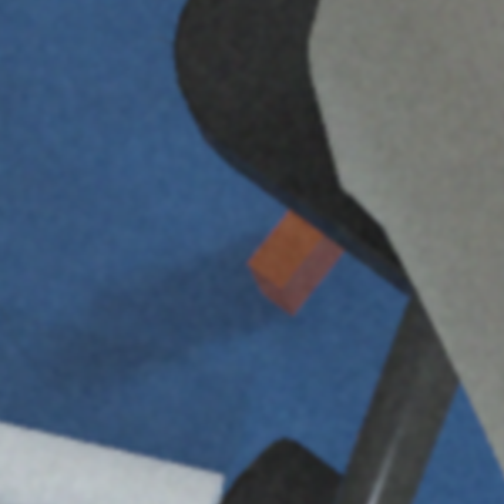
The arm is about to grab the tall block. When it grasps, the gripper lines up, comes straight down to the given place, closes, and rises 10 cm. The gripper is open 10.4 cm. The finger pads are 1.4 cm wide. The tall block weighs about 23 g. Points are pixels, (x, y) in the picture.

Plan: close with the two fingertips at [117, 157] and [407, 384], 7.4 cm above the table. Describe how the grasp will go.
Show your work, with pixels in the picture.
Way in: clear.
Between the pads: nothing. They close 1.1 cm short of it.
Answer: The fingers miss it, and close on air.
